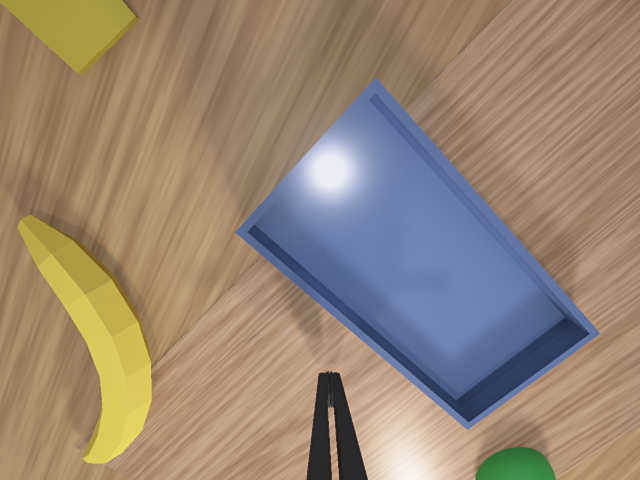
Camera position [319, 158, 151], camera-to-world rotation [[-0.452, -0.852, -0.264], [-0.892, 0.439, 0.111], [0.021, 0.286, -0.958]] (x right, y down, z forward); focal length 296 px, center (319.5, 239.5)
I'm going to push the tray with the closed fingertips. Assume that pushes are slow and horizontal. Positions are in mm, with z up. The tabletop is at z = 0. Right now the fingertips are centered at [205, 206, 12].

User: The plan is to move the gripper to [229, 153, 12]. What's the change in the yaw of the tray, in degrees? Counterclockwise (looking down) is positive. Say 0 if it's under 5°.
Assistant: 0
